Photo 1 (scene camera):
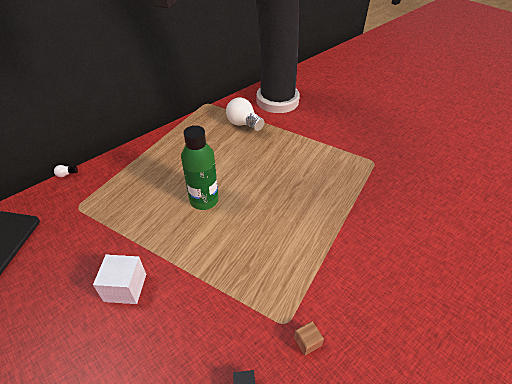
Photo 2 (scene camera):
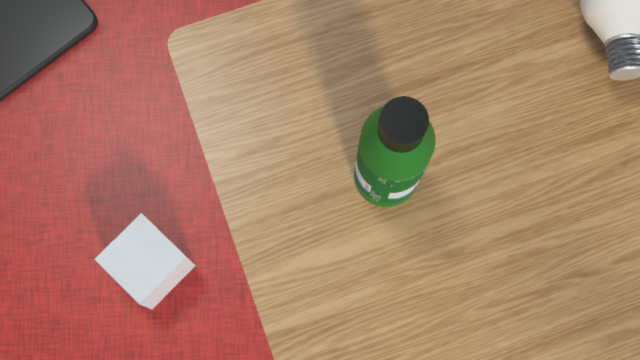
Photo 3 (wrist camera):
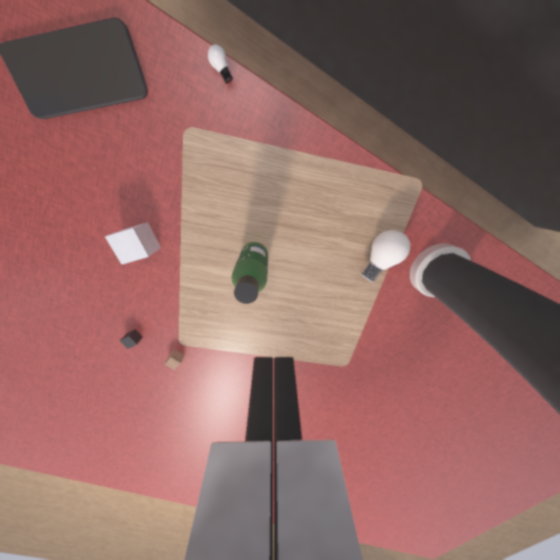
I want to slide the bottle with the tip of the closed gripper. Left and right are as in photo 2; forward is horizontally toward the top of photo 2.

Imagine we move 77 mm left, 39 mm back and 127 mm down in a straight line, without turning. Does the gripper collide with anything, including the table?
No
